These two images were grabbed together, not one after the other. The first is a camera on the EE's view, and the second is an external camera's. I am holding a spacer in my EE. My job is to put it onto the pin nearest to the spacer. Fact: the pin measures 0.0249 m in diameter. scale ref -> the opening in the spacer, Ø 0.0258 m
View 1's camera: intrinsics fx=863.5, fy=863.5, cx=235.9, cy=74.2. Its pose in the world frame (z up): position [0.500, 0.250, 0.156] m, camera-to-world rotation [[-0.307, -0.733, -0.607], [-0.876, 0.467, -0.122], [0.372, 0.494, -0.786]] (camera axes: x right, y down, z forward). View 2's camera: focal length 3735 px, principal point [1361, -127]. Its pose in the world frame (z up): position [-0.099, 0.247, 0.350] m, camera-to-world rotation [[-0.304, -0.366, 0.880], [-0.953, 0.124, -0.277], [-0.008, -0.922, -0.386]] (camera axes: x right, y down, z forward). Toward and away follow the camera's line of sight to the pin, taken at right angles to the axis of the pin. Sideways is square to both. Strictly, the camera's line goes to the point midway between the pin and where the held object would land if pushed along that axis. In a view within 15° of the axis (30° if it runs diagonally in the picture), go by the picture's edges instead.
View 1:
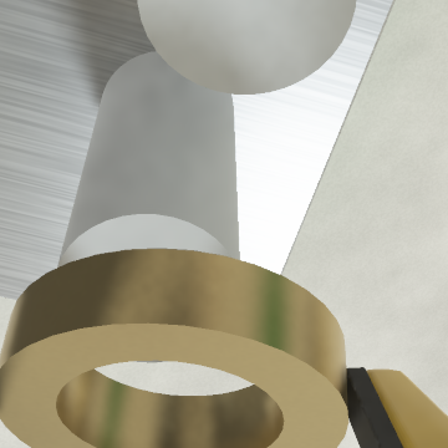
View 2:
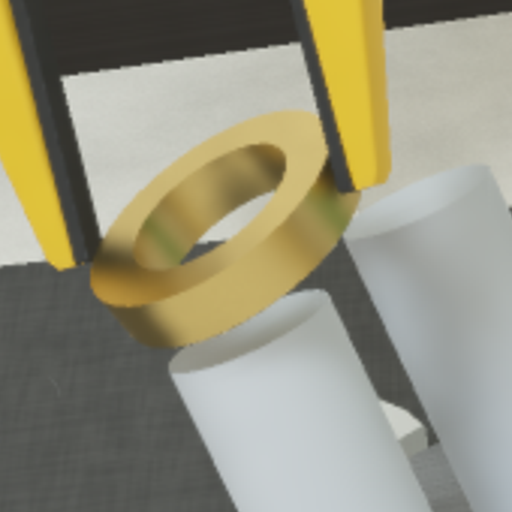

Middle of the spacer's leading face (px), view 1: [177, 345]
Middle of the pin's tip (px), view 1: [148, 291]
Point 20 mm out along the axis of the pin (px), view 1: [135, 408]
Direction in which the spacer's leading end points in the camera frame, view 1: [0.05, -0.68, 0.73]
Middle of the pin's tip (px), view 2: [248, 331]
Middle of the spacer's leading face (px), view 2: [245, 248]
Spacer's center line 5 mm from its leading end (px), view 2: [225, 225]
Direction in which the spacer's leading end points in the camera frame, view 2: [0.42, 0.75, 0.51]
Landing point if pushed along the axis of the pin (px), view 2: [278, 318]
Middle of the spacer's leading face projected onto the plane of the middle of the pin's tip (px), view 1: [181, 282]

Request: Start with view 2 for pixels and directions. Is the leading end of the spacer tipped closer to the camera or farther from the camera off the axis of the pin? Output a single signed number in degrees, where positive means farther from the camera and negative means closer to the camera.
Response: 14

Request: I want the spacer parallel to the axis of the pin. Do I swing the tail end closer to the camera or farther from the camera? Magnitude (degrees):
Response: Farther, 14°

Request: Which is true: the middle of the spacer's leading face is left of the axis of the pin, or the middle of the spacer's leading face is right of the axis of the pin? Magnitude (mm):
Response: Right, 5 mm

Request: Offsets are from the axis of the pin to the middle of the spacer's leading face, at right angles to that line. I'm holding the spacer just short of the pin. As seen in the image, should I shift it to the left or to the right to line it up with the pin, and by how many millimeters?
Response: To the left, 5 mm

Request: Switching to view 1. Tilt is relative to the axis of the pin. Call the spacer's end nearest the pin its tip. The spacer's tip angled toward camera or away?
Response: toward

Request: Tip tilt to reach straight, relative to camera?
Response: 18° away from the camera.
